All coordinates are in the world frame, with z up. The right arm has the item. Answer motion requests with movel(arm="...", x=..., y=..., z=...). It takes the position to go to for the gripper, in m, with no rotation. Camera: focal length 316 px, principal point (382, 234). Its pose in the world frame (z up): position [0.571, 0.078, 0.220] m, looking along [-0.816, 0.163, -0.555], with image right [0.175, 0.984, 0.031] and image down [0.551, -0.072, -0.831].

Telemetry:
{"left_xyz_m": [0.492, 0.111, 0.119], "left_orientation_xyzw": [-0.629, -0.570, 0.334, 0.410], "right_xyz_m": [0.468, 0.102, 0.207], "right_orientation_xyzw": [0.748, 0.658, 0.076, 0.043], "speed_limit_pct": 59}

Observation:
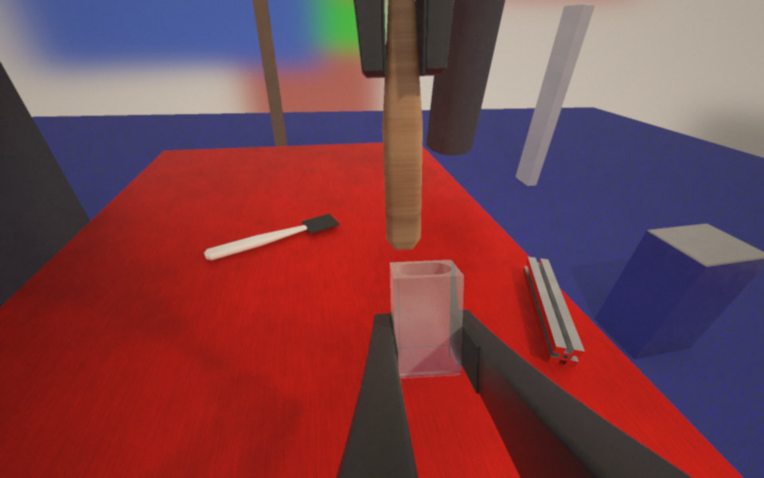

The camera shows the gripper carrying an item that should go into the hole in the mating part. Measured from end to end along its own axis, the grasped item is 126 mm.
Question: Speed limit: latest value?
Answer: 59%
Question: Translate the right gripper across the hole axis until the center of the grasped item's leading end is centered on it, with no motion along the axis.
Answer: movel(arm="right", x=0.475, y=0.108, z=0.210)
